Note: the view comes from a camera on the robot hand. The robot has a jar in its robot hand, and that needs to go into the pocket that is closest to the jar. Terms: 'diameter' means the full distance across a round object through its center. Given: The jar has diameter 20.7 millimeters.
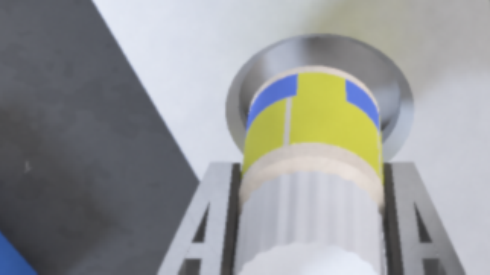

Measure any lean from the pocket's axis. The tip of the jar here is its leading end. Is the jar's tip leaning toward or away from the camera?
It's leaning toward the camera.
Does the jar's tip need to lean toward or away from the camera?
It needs to lean away from the camera.
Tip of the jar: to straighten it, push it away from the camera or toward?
Away
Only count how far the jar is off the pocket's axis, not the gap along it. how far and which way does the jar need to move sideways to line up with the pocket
1 mm right
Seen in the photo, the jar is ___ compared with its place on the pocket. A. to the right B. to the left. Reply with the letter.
B
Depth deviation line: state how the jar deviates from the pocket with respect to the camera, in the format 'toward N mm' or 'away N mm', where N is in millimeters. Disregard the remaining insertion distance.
toward 1 mm
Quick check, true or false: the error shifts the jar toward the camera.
True
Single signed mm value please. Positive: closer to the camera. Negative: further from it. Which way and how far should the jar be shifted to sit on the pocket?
-1
